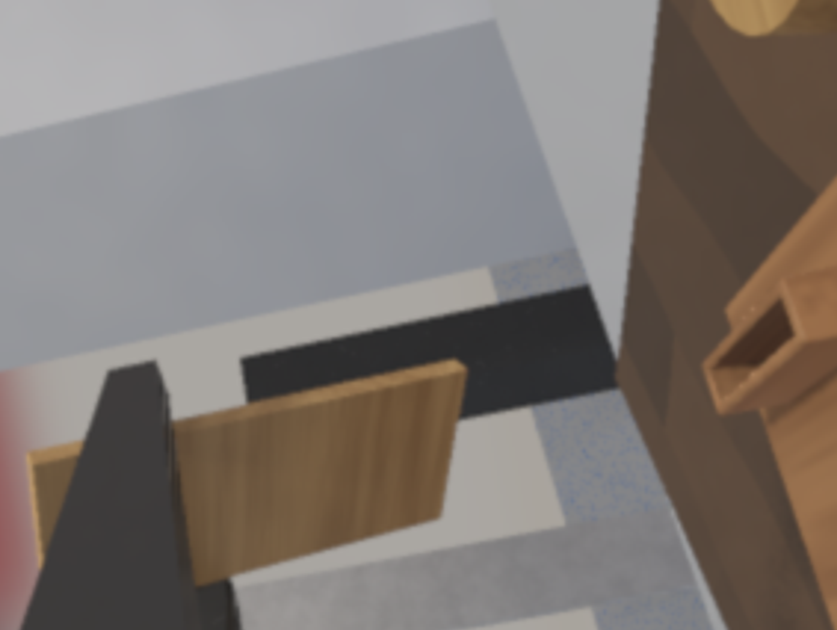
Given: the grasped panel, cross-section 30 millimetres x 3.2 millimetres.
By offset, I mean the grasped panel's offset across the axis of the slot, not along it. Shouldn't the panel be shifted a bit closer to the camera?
Yes

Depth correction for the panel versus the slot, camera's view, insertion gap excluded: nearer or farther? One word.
nearer

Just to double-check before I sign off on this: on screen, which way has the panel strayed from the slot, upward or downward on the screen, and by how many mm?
Downward, 4.2 mm

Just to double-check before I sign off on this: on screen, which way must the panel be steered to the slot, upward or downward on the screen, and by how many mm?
Upward, 4.2 mm

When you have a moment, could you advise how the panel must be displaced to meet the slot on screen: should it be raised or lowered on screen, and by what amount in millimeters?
Raised, 4.2 mm

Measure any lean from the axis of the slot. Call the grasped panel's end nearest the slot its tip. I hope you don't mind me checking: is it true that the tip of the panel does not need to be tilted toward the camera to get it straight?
No

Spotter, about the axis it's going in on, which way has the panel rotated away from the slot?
Counterclockwise

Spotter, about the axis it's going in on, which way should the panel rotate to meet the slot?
Clockwise
